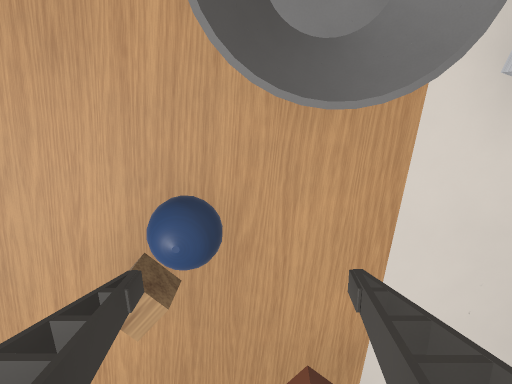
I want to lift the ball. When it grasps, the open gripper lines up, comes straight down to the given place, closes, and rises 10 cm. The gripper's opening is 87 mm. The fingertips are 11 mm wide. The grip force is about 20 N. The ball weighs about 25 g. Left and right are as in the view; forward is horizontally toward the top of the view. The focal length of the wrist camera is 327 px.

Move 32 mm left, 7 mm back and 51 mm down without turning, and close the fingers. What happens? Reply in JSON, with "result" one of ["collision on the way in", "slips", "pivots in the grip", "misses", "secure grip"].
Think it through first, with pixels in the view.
Open fingertips: (121, 243) and (270, 242)
Their height above the table: 24 mm
Way in: clear.
The fingers overlap it by 19 mm from their tips.
Width at the pads: 42 mm
Once gripped, the pads press on it about 10° from head-on.
Weight: about 25 g
Center of mass: (185, 232), 5 mm horizontally from the middle of where it's gripped
The pads can hold that.
Answer: {"result": "secure grip"}

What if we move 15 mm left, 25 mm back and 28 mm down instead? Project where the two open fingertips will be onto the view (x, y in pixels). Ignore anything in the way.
(138, 293) and (302, 293)

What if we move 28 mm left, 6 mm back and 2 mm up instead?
(77, 296) and (280, 295)
